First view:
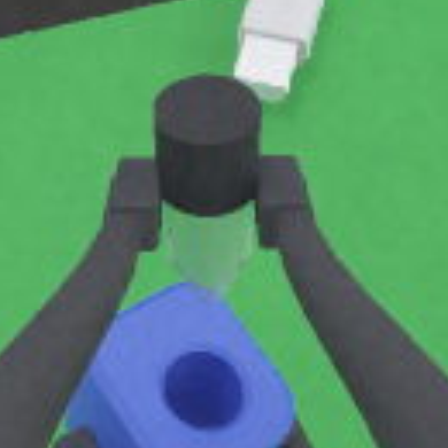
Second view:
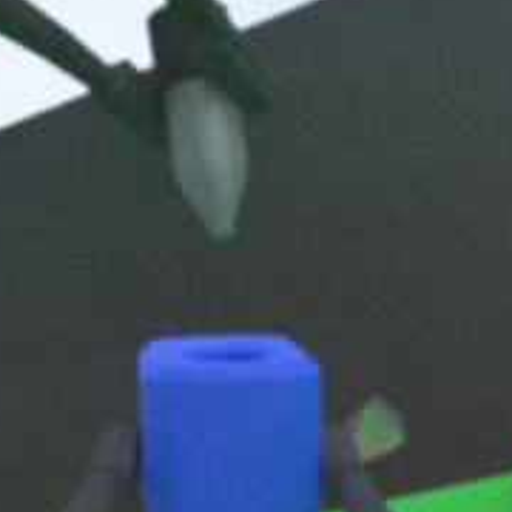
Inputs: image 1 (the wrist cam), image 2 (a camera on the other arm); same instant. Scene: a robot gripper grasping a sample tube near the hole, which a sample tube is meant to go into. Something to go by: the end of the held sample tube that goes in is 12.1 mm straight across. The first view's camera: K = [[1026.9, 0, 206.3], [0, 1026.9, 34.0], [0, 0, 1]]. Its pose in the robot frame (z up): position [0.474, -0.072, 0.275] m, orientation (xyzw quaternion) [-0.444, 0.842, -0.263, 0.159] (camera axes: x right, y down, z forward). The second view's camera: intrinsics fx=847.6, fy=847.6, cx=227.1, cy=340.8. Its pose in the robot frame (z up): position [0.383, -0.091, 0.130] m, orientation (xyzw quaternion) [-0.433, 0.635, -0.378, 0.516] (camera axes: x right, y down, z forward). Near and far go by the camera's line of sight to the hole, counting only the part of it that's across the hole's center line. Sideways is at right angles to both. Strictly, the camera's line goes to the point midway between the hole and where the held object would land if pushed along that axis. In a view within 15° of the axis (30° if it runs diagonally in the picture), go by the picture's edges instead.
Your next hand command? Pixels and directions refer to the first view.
Swing the sample tube's rear end 16 degrees right and 2 degrees to the near side, pivoting on its tip. Shift the sample tube 5.3 mm right and 3.0 mm to the near side. Then push it straight in.
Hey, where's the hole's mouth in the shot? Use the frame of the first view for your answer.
[205, 386]
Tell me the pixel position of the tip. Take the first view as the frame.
[209, 296]
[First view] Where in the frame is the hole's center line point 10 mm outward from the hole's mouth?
[219, 356]
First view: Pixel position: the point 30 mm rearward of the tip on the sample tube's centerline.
[207, 154]
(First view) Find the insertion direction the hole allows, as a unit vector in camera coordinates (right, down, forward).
[-0.23, 0.70, 0.67]
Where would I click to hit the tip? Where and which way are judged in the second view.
[222, 235]
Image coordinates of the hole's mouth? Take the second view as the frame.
[229, 352]
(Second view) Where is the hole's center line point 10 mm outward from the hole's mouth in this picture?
[228, 292]
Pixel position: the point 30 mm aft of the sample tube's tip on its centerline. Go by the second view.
[194, 65]
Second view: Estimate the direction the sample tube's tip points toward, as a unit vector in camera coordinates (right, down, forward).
[0.16, 0.98, -0.08]
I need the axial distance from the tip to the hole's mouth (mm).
19.0 mm
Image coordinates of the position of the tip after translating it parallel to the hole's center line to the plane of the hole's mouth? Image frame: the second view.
[223, 346]
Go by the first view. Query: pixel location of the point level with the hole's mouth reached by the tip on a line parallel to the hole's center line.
[183, 356]
